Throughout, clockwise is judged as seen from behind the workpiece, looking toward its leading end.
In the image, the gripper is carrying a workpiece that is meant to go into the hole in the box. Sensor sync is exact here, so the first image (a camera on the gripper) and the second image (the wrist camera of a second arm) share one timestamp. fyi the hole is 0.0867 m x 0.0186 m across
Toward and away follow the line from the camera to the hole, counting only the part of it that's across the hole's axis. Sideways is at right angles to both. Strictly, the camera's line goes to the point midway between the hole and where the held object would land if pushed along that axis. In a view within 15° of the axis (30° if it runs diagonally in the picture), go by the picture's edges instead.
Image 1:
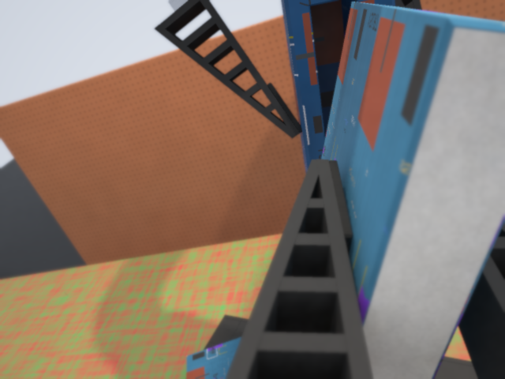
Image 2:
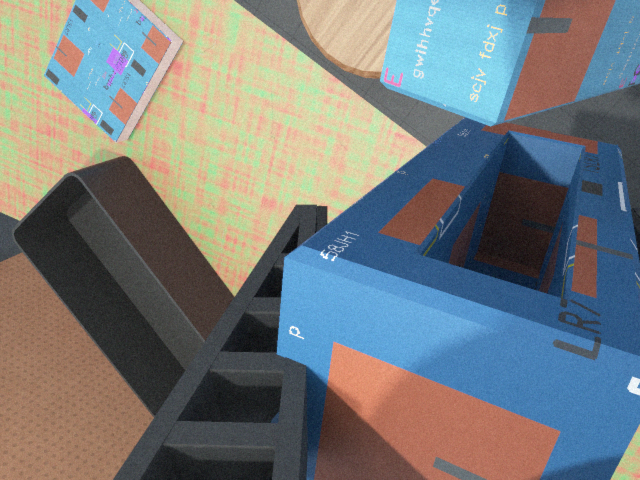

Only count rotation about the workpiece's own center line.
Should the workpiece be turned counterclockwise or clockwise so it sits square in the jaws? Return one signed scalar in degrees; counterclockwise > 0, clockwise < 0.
6
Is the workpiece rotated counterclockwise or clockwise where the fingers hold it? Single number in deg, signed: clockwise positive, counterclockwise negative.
6
